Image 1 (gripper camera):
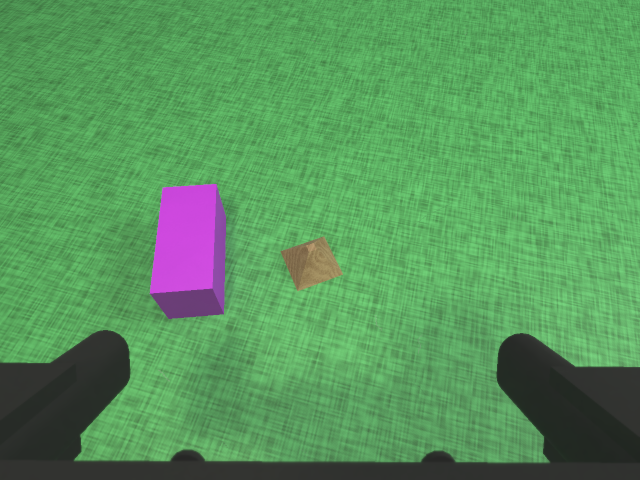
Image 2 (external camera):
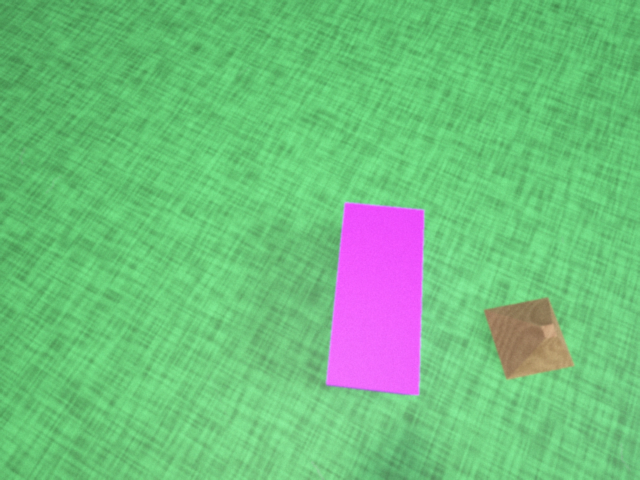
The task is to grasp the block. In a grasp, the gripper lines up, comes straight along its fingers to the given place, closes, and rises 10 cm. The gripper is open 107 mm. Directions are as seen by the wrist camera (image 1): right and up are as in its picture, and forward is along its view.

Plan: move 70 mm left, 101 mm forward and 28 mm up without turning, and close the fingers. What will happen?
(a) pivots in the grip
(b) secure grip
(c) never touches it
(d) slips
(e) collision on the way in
b

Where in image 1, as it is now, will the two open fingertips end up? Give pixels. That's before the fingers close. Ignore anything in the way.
[82, 254] and [286, 256]

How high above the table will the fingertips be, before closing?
30 mm

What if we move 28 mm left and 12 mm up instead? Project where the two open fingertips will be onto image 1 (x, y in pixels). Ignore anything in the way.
[34, 318] and [399, 321]

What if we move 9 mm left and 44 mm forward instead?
[156, 329] and [426, 331]
